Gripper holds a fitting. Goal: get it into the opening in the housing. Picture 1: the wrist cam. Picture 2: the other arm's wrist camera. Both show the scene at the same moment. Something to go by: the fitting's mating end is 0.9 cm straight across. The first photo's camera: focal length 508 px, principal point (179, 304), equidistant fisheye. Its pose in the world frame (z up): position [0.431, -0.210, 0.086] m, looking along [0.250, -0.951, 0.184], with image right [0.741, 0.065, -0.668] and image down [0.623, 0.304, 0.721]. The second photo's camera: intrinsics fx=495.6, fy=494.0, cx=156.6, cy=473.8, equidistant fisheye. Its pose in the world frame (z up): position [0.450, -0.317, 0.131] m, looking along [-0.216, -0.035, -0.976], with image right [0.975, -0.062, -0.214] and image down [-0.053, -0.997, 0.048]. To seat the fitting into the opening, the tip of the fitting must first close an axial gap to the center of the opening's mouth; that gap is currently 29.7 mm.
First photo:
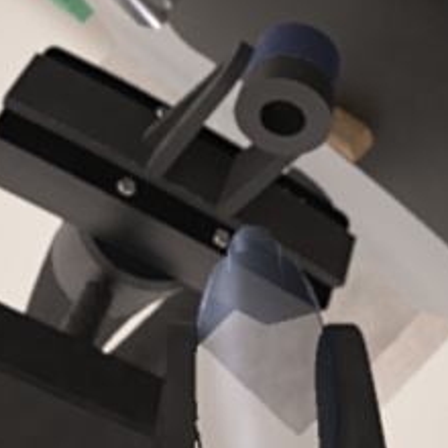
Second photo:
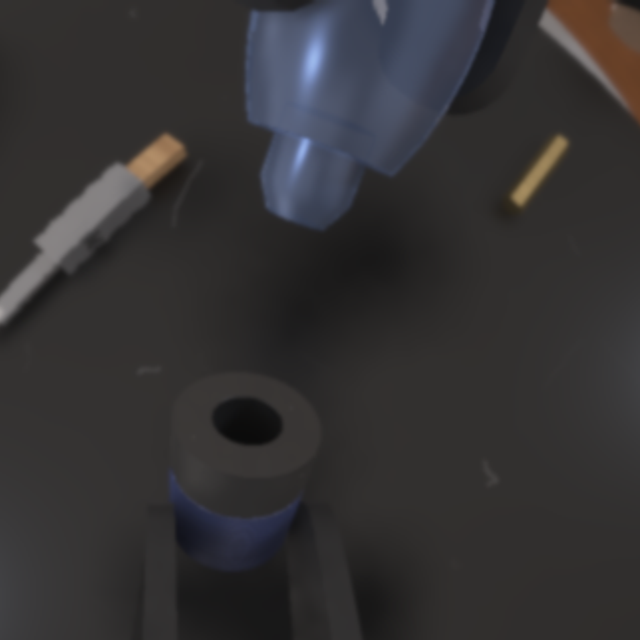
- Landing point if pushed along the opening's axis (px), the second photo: (257, 429)
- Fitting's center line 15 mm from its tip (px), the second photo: (344, 81)
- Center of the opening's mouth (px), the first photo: (282, 119)
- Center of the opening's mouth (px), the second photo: (247, 419)
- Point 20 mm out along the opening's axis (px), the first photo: (264, 187)
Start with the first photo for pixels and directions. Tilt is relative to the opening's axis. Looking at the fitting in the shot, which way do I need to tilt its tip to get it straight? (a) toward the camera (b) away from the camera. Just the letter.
a
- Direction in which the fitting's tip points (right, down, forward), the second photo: [-0.24, 0.72, 0.65]
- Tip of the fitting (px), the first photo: (252, 236)
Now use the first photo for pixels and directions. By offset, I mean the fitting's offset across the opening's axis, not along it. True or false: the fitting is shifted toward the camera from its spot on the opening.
False
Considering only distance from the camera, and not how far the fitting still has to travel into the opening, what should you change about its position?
Move it closer to the camera
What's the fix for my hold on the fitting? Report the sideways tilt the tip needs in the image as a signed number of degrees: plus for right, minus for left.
16.1°
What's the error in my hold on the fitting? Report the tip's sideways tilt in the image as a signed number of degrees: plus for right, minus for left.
-16.1°
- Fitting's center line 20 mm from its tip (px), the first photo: (260, 341)
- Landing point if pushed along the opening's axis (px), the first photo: (281, 127)
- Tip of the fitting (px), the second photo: (295, 218)
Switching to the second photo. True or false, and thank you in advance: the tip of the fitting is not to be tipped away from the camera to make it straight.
False
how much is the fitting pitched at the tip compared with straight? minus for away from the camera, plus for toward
+11.8°
